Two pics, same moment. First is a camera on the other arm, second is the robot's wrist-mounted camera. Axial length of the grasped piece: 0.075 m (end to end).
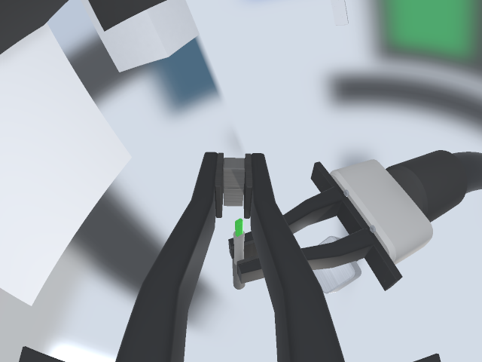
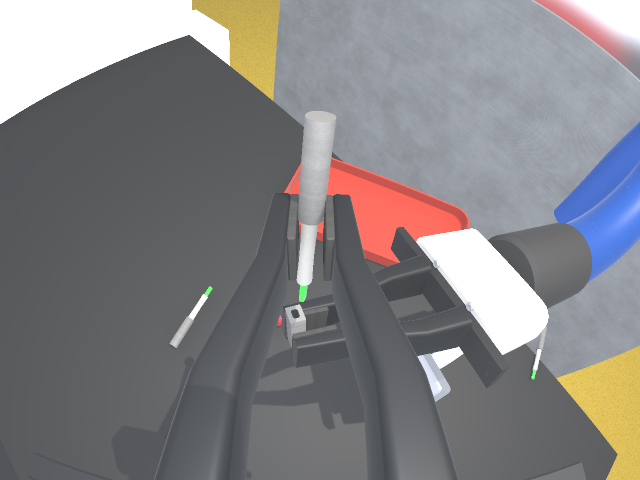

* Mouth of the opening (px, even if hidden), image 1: [233, 200]
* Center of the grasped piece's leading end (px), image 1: [238, 220]
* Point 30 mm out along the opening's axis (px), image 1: [232, 234]
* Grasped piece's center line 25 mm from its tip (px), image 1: [239, 247]
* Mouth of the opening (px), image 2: [295, 313]
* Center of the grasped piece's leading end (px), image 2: [302, 298]
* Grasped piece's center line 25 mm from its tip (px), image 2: [306, 253]
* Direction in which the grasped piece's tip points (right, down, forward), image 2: [-0.10, 0.75, 0.65]
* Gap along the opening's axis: 13.0 mm
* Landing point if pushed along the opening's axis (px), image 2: [303, 317]
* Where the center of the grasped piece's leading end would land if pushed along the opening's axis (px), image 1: [239, 204]

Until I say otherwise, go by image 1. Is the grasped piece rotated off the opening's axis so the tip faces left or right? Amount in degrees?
2° left

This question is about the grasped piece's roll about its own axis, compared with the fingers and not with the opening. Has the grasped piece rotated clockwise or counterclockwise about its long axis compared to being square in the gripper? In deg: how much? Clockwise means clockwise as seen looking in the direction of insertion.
Hard to tell from this view: probably between 23° clockwise and 5° counterclockwise. I'd look again from closer, or from another side.

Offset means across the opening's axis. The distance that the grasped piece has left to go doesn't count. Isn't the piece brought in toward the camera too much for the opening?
Yes

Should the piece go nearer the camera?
No

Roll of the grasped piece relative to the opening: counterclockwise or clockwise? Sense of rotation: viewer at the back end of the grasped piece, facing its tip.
Clockwise

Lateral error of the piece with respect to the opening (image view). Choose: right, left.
Right

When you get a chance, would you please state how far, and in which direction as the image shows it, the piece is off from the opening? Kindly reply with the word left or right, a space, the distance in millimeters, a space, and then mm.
right 3.1 mm

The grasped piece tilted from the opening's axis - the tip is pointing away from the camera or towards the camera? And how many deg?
4° away

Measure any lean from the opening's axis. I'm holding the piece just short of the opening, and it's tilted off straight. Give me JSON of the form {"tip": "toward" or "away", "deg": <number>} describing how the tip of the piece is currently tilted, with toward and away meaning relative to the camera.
{"tip": "away", "deg": 4}

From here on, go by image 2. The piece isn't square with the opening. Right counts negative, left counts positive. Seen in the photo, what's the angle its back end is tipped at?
-4°

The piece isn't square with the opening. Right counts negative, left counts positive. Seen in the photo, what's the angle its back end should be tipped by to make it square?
4°
